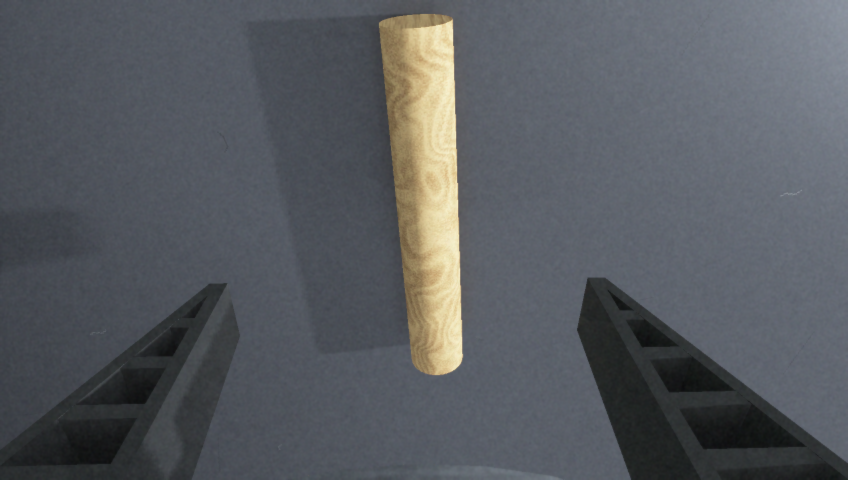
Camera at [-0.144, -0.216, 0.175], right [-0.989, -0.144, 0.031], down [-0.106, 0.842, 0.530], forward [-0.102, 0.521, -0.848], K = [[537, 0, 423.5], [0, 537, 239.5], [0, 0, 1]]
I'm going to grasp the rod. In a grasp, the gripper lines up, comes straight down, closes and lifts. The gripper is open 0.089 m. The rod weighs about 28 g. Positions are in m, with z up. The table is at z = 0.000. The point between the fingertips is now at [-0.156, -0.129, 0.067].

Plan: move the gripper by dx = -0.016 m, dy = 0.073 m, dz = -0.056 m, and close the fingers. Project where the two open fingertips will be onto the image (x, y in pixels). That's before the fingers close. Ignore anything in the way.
[317, 363] and [530, 359]

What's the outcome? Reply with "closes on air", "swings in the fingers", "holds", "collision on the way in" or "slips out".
holds
